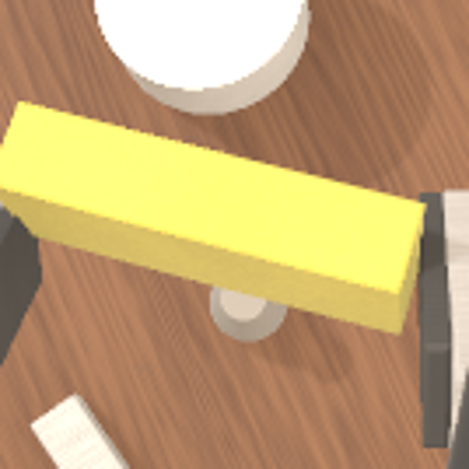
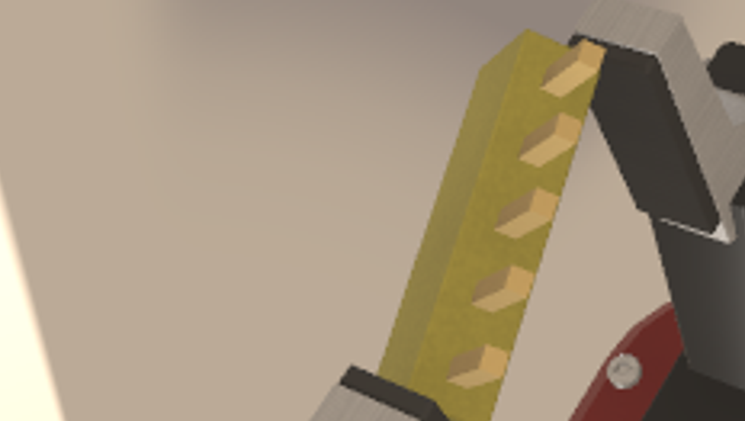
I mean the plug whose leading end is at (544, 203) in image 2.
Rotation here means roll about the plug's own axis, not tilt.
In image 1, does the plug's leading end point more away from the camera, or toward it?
away
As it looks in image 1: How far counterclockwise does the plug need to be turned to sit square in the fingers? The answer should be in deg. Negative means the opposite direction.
15.0
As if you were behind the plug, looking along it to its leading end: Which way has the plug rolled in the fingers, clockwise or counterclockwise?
clockwise
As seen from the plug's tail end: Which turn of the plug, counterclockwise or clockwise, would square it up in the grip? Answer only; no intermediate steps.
counterclockwise
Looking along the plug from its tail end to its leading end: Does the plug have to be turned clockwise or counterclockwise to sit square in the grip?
counterclockwise
